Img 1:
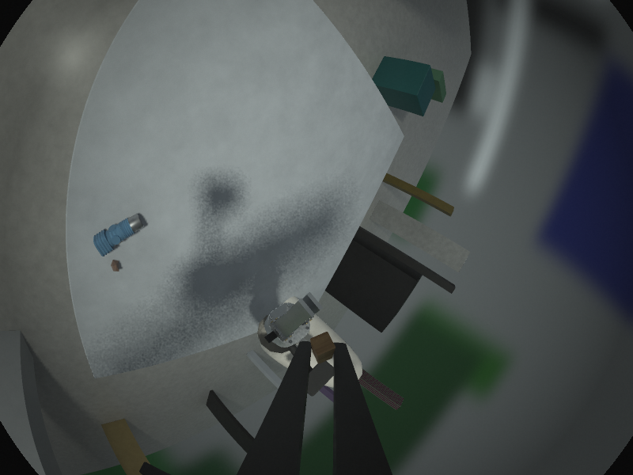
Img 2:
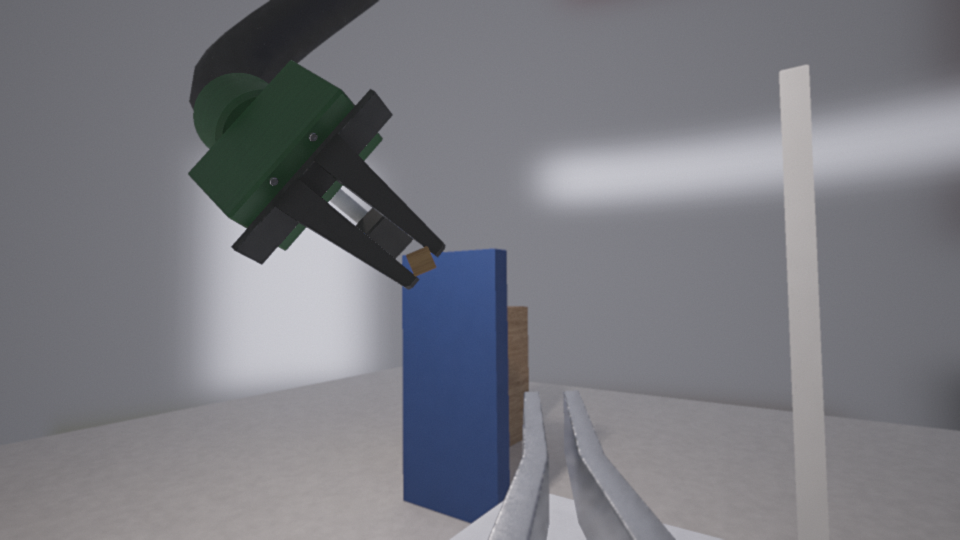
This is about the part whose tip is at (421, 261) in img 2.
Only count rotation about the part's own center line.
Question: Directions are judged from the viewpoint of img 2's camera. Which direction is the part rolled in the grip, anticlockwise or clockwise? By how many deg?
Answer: clockwise, 27°
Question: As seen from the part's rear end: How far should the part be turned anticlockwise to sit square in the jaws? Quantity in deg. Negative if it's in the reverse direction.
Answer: -27
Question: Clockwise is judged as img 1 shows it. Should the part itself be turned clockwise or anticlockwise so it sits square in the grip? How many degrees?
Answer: clockwise, 27°
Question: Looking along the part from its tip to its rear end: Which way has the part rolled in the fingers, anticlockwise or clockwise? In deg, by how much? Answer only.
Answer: clockwise, 27°
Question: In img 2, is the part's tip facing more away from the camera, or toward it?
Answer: toward
